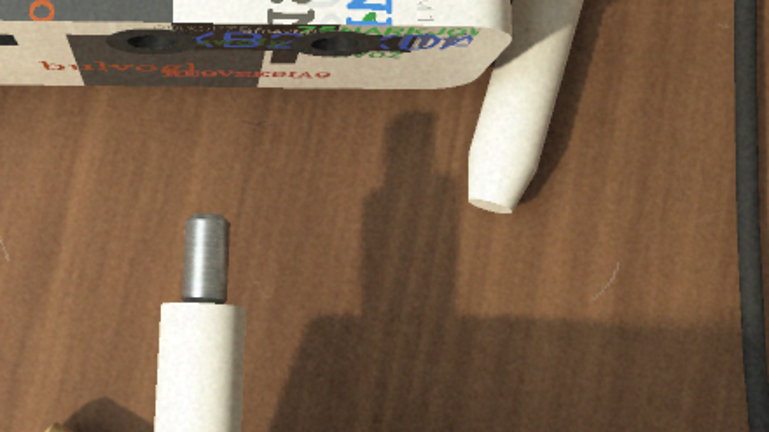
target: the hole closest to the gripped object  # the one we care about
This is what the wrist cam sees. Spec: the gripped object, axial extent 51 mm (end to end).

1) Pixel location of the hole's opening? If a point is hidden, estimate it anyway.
(151,41)
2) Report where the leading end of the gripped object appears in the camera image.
(208,215)
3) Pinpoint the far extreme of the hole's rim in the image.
(152,48)
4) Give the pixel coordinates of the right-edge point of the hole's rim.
(176,42)
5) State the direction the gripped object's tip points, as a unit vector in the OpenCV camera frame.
[0.04, -0.98, 0.20]
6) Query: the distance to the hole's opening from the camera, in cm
15.1 cm
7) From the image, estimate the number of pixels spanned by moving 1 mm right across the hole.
7.9
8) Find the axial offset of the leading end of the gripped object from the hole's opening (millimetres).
22.6 mm
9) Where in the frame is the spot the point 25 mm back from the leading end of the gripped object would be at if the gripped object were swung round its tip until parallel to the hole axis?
(206,426)
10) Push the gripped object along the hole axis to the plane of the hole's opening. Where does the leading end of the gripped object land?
(209,36)
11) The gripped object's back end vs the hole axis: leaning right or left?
left
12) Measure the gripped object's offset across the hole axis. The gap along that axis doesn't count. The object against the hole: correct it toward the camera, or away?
away
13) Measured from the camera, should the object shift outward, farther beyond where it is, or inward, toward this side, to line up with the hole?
Outward
